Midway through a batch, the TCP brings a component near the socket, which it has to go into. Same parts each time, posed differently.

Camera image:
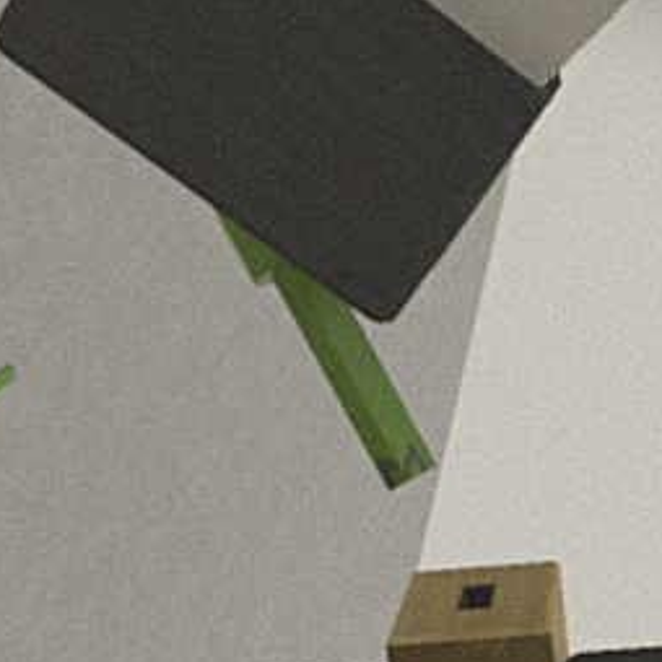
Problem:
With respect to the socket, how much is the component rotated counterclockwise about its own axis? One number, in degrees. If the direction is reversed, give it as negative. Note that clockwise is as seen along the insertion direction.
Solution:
-19
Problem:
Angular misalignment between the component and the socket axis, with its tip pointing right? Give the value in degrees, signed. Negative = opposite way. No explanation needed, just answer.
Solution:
21
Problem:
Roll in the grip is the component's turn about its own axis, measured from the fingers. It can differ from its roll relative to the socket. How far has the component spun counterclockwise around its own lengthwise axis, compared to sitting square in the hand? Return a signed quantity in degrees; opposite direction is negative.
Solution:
-17
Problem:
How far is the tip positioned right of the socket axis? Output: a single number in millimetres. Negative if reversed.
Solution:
-3.1
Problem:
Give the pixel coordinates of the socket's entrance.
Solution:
[476, 596]
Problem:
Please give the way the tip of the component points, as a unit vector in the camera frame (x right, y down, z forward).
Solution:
[0.47, 0.87, 0.14]
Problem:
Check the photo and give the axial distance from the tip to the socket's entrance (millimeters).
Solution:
8.3

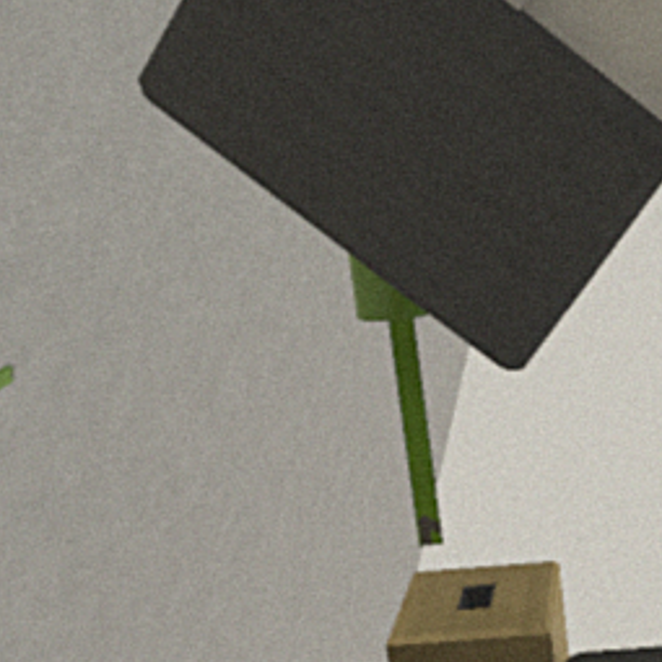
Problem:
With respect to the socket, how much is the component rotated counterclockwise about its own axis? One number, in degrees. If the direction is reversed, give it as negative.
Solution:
10
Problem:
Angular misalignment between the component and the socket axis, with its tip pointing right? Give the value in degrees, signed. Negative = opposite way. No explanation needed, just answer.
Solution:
0
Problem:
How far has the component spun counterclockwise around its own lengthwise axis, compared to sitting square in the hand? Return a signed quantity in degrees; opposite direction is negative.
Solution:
16
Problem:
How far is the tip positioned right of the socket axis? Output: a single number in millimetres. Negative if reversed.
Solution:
-2.5
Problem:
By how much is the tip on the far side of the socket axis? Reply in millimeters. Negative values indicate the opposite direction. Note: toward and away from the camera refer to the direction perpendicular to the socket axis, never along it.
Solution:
3.3
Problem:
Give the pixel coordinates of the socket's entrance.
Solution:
[476, 596]
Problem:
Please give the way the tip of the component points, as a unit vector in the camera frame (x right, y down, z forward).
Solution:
[0.10, 0.93, 0.35]
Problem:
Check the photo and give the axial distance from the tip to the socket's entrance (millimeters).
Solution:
3.3

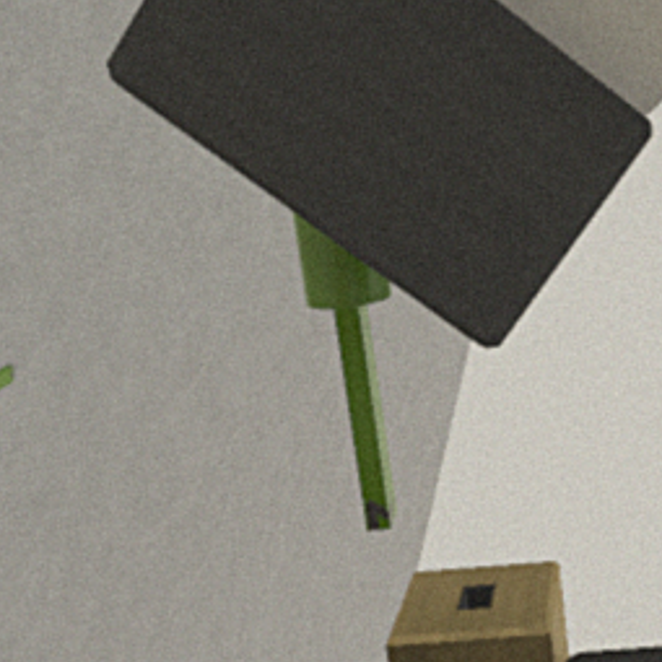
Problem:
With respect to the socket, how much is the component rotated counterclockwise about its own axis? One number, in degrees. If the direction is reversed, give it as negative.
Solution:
2
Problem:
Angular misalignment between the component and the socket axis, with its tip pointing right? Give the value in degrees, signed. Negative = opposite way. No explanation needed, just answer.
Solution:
0
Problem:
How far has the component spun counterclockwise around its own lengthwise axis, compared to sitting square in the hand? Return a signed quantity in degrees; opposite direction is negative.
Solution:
0
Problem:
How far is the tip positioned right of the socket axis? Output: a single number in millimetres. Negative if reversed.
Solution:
-5.5
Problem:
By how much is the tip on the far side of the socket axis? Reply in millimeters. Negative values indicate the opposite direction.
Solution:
5.4
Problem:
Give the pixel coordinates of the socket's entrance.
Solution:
[476, 596]
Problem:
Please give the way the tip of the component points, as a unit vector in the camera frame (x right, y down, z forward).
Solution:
[0.09, 0.93, 0.37]
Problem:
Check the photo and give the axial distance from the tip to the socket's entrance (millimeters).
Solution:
4.2

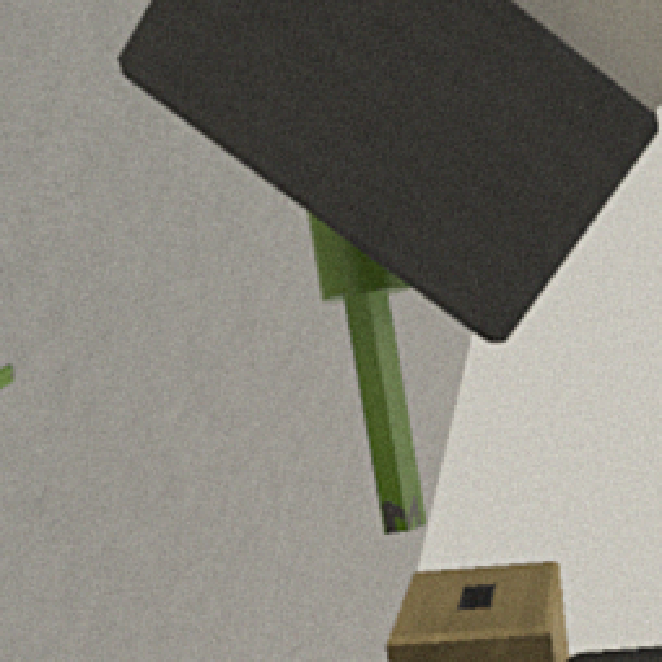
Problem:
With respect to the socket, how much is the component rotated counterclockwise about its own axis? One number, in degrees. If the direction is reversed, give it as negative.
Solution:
-9
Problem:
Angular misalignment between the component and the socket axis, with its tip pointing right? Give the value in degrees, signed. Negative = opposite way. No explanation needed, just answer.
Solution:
2
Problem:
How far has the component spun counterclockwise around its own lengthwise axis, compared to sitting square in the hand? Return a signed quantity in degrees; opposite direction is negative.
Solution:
-8
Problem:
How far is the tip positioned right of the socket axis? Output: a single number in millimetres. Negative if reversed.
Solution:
-4.0
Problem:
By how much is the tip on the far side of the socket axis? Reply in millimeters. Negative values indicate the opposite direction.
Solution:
0.7
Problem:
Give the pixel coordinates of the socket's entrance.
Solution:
[476, 596]
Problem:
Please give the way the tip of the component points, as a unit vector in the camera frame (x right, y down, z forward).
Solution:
[0.15, 0.98, 0.15]
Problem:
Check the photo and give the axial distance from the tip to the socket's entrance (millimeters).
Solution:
4.9

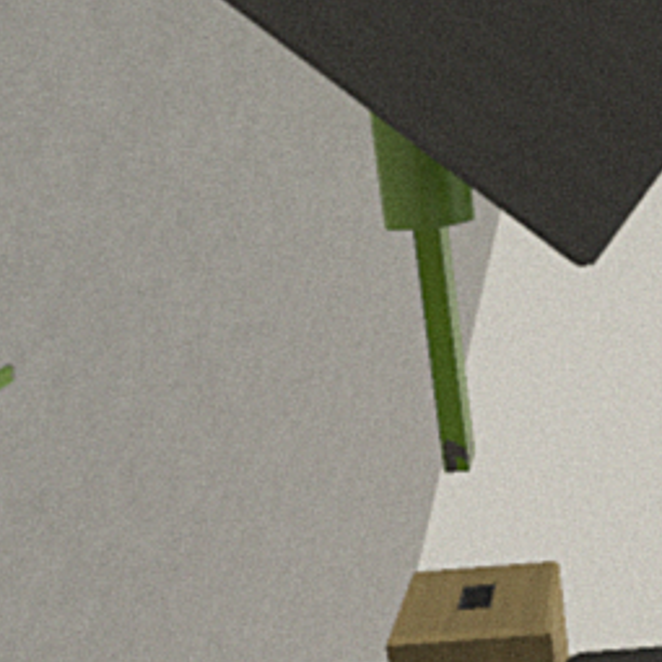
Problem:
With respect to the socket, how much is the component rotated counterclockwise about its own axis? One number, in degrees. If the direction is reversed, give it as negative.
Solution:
0
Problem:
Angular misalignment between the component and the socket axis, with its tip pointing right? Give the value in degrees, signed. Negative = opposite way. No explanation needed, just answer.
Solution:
0
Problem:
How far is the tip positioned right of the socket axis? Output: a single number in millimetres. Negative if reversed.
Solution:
0.0
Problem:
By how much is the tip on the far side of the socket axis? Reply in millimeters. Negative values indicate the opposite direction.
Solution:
0.0
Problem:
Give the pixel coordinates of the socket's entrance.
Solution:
[476, 596]
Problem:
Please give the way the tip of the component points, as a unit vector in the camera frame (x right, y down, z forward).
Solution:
[0.09, 0.93, 0.37]
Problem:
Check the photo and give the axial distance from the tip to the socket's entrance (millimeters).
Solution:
9.0

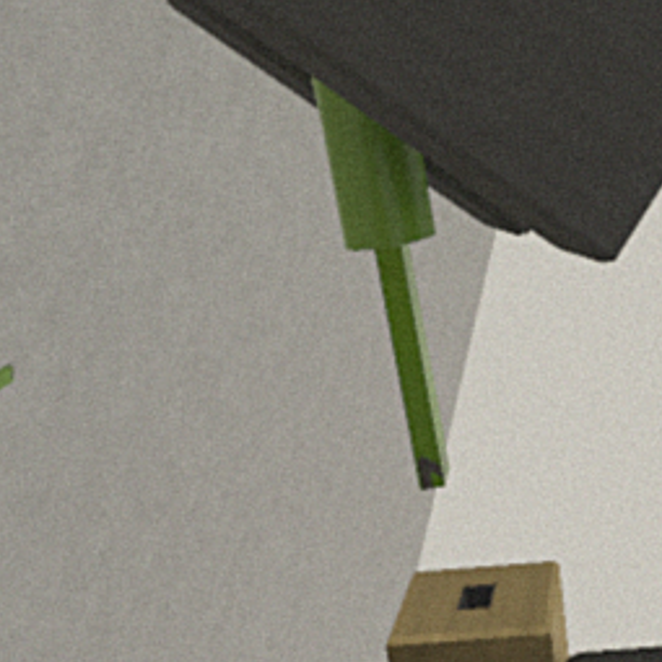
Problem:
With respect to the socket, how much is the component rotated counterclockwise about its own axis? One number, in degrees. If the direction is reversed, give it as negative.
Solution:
2
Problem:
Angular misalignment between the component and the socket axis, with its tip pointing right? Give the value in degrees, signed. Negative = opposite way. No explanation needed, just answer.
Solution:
3
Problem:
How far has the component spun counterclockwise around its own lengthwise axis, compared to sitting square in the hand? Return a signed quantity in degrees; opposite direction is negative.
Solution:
-18
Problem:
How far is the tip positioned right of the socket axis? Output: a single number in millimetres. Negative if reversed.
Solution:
-1.7
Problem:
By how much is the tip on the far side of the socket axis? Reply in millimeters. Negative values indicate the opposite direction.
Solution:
-0.5
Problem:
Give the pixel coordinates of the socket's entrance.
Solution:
[476, 596]
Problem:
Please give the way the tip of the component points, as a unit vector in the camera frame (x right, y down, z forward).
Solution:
[0.15, 0.92, 0.36]
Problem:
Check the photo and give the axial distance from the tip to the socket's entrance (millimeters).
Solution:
8.3

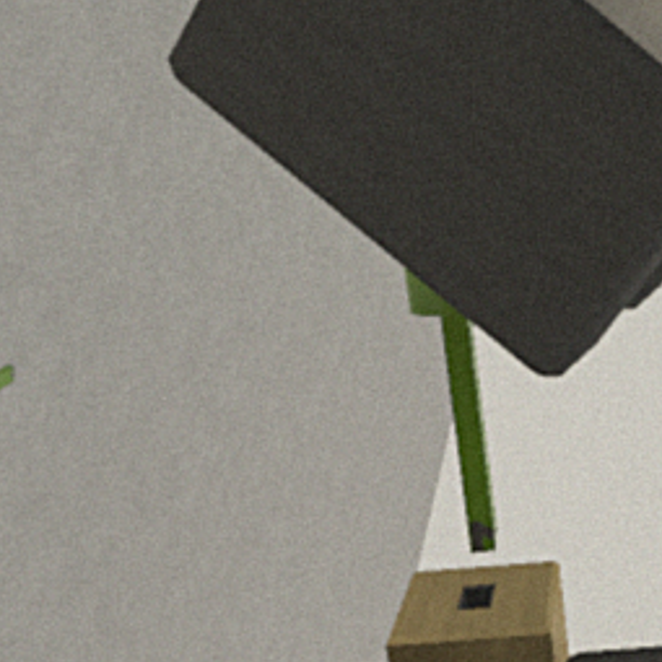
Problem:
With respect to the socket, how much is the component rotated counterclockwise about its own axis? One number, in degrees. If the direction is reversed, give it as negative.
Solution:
3
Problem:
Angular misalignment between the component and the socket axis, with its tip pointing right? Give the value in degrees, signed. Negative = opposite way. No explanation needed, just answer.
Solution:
0
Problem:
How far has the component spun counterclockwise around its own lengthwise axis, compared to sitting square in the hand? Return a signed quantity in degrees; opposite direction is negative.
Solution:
17
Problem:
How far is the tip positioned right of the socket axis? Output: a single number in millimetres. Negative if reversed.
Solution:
0.9
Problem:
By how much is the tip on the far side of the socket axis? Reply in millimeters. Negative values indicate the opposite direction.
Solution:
-2.0
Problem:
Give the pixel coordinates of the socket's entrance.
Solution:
[476, 596]
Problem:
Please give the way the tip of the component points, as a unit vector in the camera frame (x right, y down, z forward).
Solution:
[0.10, 0.93, 0.36]
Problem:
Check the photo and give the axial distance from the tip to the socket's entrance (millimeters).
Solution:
4.2

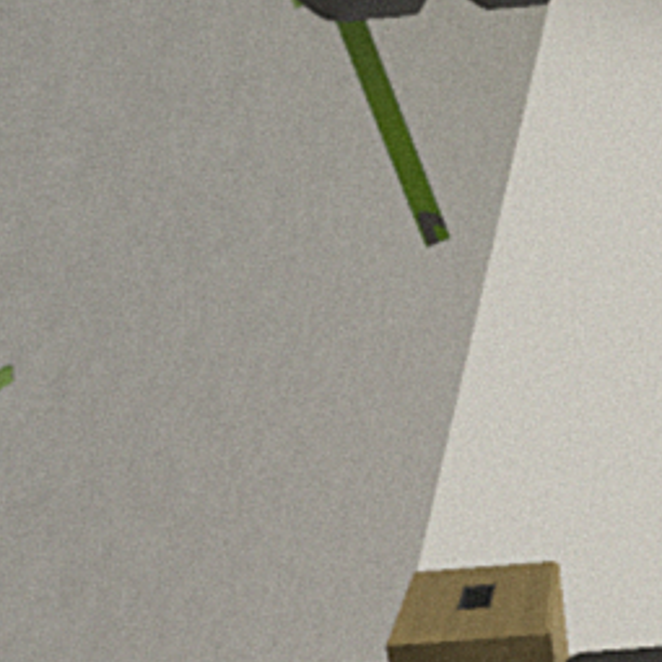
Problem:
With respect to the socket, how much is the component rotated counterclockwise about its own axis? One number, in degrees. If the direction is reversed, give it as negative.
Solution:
11
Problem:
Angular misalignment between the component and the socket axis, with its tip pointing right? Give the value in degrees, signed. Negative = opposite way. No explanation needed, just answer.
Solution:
15
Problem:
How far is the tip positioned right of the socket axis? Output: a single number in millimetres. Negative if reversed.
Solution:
0.2
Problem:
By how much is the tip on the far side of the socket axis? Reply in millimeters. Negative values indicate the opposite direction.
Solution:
2.7
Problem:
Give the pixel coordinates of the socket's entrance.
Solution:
[476, 596]
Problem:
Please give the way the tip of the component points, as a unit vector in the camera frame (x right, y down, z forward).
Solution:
[0.34, 0.85, 0.41]
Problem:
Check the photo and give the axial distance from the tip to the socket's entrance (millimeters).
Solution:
22.6
